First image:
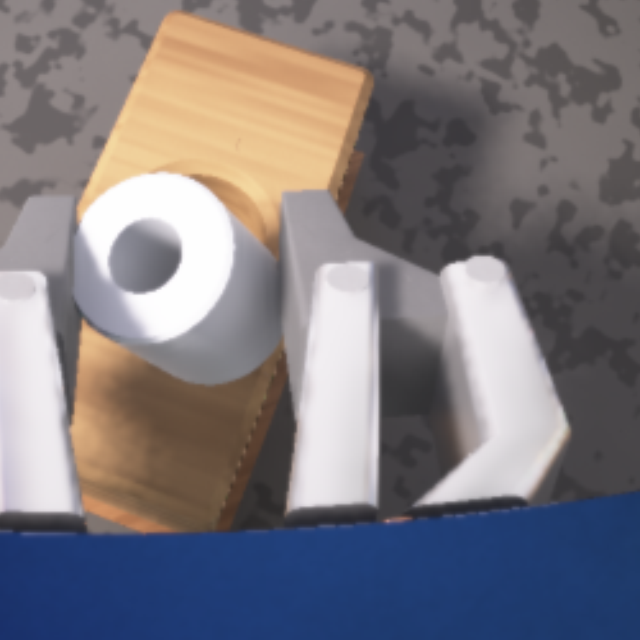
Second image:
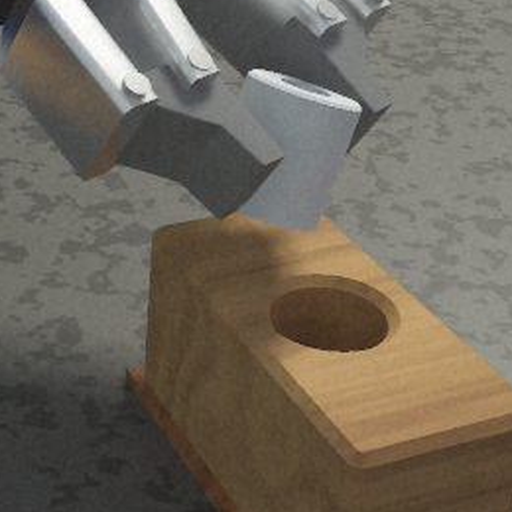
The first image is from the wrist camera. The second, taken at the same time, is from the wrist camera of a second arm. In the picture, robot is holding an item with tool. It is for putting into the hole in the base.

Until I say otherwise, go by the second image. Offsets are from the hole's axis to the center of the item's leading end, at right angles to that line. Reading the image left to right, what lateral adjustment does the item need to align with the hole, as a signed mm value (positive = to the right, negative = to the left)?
+14.4 mm
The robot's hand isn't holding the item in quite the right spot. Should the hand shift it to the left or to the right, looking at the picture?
It should shift it to the right.
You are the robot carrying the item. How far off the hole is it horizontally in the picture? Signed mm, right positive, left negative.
-14.4 mm
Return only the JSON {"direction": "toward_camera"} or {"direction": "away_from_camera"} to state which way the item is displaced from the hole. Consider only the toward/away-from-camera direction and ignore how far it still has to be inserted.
{"direction": "away_from_camera"}
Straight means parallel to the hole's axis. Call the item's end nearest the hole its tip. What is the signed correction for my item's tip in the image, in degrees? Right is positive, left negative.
12°
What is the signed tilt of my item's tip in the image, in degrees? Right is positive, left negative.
-12°
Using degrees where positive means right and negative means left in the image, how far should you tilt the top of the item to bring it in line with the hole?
-12°
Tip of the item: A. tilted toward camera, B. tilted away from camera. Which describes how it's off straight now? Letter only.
A
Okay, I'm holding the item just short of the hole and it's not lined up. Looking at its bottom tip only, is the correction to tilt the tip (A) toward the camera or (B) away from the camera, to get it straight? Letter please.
B
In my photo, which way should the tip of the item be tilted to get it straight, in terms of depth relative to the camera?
Away from the camera
